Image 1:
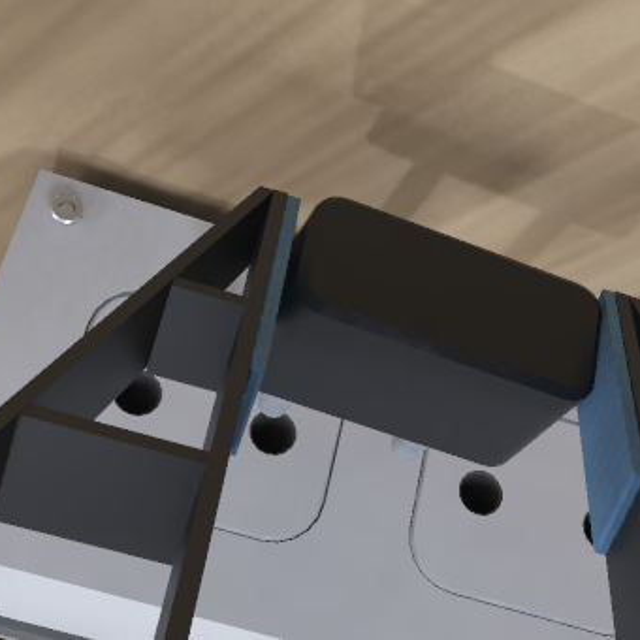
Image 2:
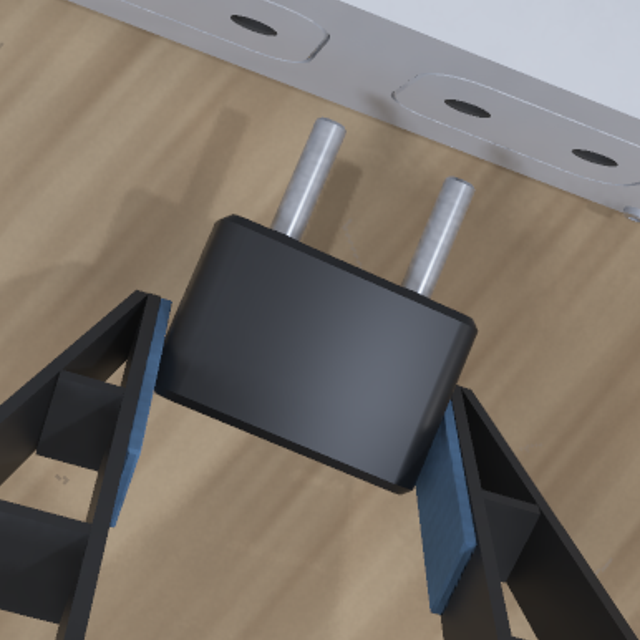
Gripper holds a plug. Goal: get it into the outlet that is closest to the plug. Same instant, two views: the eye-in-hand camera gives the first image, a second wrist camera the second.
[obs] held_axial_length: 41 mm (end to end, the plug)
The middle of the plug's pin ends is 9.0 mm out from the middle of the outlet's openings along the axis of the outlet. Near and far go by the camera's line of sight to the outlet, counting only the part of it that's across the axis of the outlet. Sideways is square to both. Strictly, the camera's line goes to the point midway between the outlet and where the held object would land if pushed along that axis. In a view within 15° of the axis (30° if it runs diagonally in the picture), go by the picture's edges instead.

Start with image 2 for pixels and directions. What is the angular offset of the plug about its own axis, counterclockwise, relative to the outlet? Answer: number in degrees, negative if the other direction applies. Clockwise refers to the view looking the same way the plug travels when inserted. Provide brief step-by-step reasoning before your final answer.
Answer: Across its tip, its midline runs from (318,116) to (475,187)
Matched to the outlet, that would run from (318,116) to (475,187)
So it's rolled about 0°
Answer: 0

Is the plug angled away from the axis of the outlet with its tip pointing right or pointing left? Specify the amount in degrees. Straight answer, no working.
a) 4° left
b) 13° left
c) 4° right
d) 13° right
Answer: c

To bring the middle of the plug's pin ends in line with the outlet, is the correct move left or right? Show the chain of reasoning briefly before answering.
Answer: Tip at (397,152), outlet at (531,133)
Gap along the axis ≈ 9.0 mm
Pushed straight in, it lands at (419,89)
Its miss has a component of 120.4 px left
Scale that way ≈ 7.46 px/mm
Offset = 120.4 / 7.46 = 16.1 mm
Answer: Right

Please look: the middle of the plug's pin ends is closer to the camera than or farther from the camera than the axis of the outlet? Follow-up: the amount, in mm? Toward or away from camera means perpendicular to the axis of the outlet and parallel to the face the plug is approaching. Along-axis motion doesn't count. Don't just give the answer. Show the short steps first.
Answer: Image 2: tip at (397,152), outlet at (531,133)
Image 1: tip at (339,425), outlet at (206,412)
Let g be the gap along the axis, d the offset away from image 2's camera, and s the offset to the right in image 2
s ≈ -16.1 mm
In image 2 it looks 7.7 mm out along the axis: 0.98 g + 0.22 d + 0.01 s = 7.7
In image 1 it looks 6.1 mm out along the axis: 0.41 g + 0.84 d - 0.36 s = 6.1
Solving: g = 8.9 mm, d = -4.0 mm
Answer: Closer, 4.0 mm

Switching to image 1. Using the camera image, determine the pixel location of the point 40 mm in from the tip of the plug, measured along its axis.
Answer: (456,298)

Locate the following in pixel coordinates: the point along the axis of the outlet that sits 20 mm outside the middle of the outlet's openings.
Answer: (237,352)

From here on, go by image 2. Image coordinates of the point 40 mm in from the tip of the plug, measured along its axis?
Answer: (278,433)

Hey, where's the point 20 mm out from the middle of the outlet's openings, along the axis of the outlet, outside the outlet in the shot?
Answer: (484,272)

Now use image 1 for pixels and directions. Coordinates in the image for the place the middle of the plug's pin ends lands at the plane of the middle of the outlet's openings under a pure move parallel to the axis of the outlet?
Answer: (321,449)
